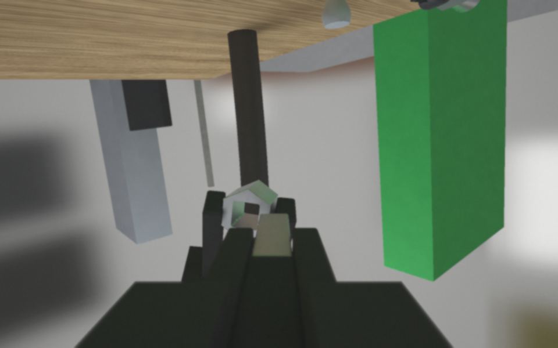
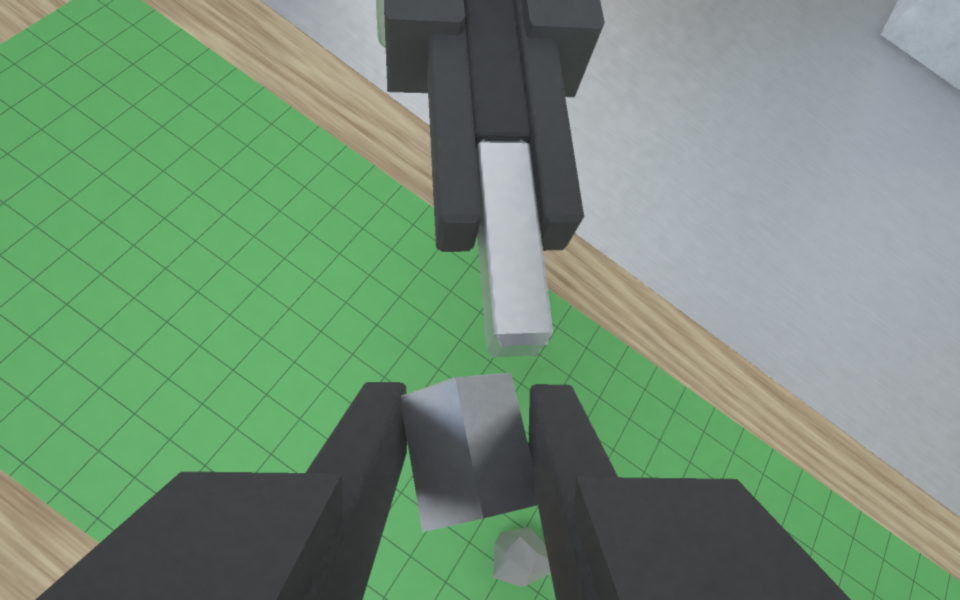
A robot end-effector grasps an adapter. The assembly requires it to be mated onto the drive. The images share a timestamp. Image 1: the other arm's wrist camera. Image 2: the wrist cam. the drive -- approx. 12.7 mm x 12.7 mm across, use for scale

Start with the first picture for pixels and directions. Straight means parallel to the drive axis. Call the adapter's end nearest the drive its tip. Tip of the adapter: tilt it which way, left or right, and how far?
8° to the right
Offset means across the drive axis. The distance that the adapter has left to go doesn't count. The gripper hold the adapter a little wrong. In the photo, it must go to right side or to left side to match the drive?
Right side
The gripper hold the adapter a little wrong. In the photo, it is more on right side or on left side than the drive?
Left side
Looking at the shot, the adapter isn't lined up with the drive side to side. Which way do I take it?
Right
